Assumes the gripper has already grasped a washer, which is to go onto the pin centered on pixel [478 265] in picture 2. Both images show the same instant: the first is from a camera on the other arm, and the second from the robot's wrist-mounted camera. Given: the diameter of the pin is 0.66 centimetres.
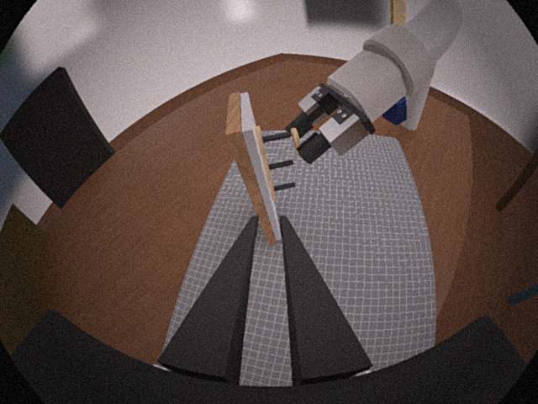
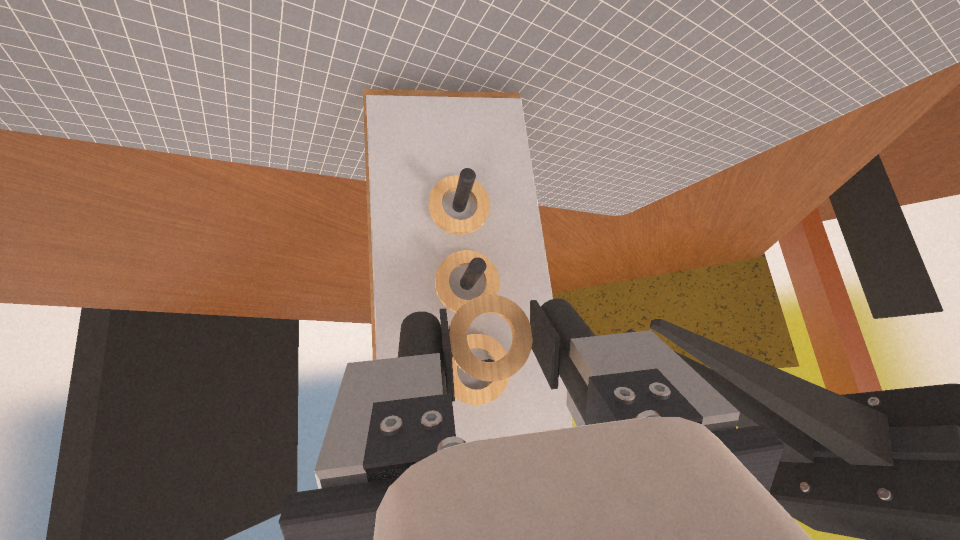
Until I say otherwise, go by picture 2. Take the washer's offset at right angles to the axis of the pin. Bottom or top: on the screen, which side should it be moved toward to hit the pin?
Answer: top
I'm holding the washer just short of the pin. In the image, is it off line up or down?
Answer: down
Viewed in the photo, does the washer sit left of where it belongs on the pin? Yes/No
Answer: No
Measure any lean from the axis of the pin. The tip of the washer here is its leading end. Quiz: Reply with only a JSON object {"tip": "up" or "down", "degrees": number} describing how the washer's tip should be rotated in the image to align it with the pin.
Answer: {"tip": "down", "degrees": 3.8}
